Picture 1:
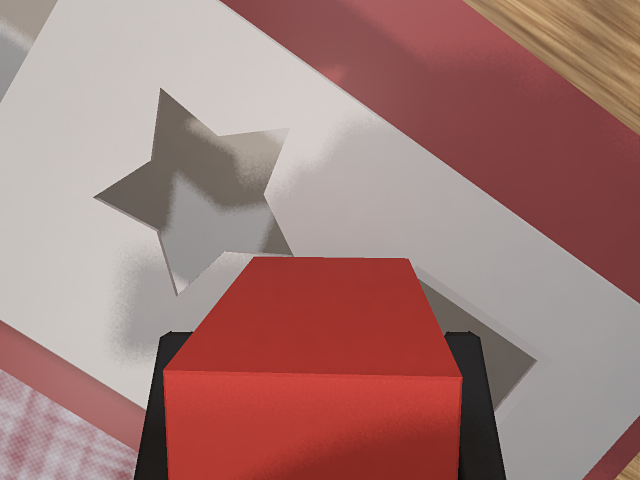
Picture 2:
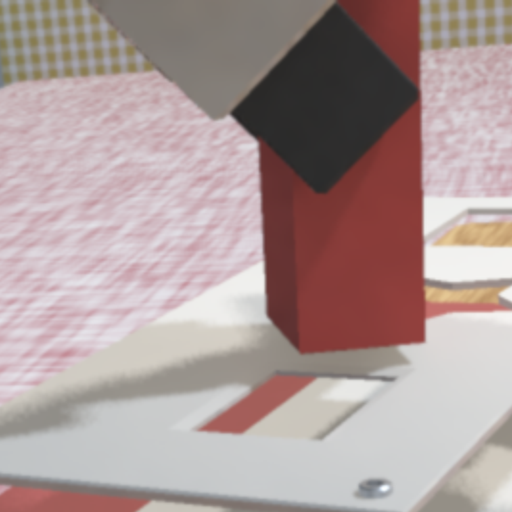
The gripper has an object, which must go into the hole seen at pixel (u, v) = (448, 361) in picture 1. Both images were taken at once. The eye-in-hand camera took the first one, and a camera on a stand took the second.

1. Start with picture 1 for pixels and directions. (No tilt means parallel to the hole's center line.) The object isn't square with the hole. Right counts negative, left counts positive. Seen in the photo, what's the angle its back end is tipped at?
2°
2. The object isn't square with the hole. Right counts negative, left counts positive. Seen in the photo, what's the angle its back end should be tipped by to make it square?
-2°
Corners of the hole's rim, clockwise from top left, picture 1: [418, 279], [539, 362], [475, 438], [357, 359]
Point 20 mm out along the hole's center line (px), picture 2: [286, 260]
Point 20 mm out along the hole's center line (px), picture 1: [472, 412]
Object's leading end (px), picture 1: [330, 306]
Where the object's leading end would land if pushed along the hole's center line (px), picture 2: [343, 347]
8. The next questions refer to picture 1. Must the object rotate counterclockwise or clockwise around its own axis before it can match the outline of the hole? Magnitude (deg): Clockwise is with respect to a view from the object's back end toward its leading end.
35° clockwise
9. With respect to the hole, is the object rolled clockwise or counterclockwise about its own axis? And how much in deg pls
35° counterclockwise
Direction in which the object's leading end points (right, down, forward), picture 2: [0.07, 0.96, 0.28]
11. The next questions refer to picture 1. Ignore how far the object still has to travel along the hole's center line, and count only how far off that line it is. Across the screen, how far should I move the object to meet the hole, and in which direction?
19 mm to the right
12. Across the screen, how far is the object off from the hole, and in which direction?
19 mm to the left
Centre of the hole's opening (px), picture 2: [296, 397]
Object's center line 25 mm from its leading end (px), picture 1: [324, 356]
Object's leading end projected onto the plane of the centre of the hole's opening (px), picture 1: [330, 302]
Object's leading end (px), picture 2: [342, 330]
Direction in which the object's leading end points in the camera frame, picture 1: [0.05, -0.18, 0.98]
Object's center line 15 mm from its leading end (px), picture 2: [338, 234]
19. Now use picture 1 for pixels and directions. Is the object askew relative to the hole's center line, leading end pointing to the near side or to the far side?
Far side
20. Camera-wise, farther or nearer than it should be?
Nearer
